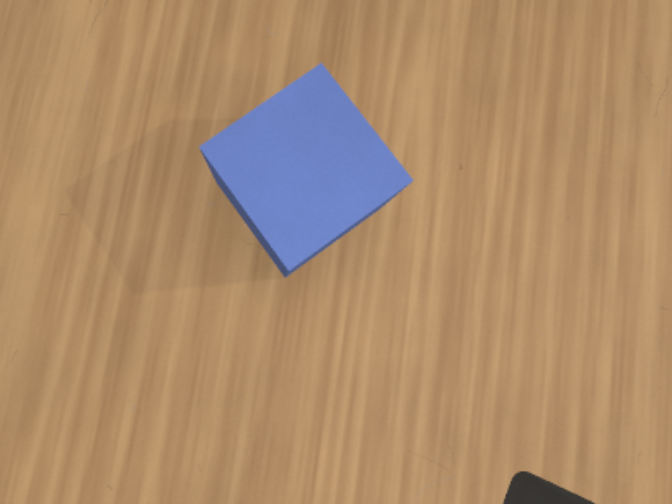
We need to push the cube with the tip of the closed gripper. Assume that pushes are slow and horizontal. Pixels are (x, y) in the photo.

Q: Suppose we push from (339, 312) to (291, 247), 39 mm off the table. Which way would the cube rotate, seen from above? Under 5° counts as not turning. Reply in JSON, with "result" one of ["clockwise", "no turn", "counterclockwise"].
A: {"result": "clockwise"}
